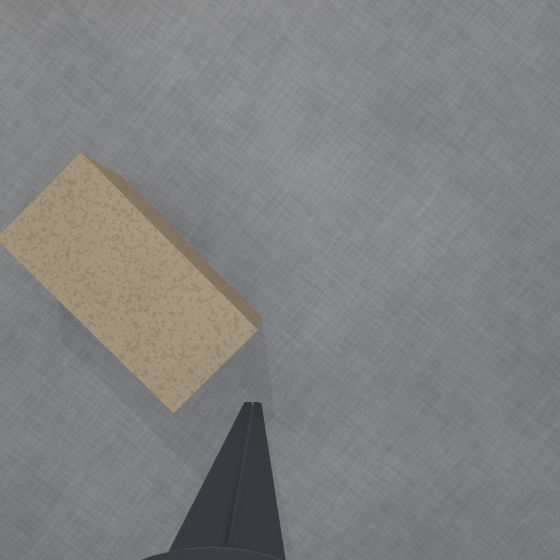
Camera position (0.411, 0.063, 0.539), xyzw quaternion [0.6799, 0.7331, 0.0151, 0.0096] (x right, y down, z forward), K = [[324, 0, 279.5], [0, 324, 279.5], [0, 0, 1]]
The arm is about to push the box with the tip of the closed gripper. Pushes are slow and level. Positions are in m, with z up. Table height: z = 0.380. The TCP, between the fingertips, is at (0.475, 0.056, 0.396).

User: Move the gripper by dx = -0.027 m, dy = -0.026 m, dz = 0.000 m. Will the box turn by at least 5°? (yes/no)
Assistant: no

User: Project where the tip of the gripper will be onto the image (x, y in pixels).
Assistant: (199, 347)

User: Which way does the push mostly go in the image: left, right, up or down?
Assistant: up

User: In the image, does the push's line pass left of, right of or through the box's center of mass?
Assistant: Through it

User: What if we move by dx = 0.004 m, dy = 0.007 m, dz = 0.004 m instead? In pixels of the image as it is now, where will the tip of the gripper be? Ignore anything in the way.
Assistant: (266, 424)

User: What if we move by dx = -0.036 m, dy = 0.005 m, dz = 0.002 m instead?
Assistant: (269, 334)

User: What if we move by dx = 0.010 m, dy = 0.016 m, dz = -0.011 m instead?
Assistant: (286, 423)
